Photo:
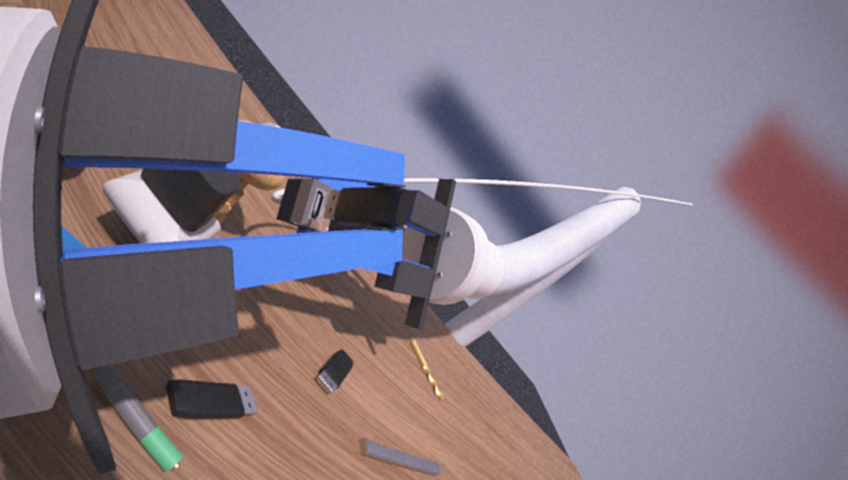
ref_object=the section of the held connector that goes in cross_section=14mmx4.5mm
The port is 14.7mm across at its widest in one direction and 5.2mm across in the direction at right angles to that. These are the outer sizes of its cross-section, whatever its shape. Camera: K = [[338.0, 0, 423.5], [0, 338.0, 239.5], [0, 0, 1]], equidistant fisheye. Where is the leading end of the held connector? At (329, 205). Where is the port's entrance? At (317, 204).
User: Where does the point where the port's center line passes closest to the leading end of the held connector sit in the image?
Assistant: (332, 206)

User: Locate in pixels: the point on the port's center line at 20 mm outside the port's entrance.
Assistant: (344, 207)

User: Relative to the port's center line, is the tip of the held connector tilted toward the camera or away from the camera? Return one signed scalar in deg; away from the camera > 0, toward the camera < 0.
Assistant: 1.1

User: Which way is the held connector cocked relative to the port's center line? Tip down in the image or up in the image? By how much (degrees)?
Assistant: 2.7° down

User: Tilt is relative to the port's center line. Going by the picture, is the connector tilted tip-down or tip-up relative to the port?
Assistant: tip-down

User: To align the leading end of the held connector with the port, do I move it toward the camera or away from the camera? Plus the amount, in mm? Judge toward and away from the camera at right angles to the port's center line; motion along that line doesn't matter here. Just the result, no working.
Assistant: 2 mm away

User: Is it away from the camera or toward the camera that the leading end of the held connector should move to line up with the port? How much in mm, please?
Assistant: 2 mm away

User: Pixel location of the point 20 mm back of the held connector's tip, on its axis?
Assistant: (358, 206)

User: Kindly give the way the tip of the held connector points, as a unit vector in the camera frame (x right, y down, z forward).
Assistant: [-0.83, -0.09, 0.54]

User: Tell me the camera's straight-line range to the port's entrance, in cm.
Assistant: 17.7 cm

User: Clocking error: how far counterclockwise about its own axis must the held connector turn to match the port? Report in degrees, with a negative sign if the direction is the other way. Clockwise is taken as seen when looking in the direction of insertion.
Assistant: 1.9
